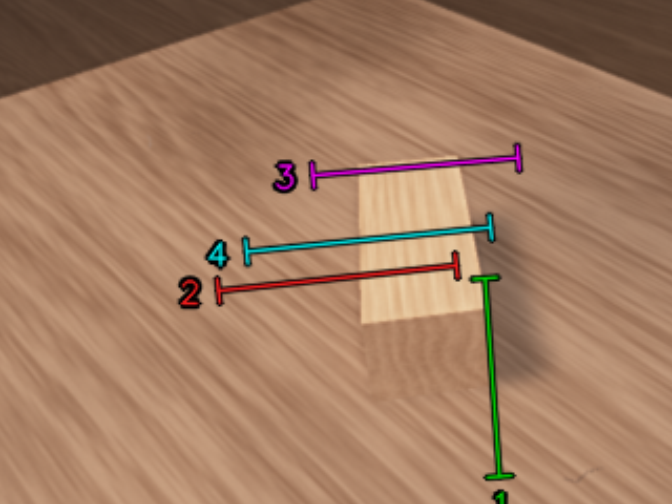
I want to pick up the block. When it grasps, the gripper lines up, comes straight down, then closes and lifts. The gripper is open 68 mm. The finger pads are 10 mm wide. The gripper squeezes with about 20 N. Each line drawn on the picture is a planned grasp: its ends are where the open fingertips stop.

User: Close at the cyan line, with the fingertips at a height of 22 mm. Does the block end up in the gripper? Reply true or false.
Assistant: true
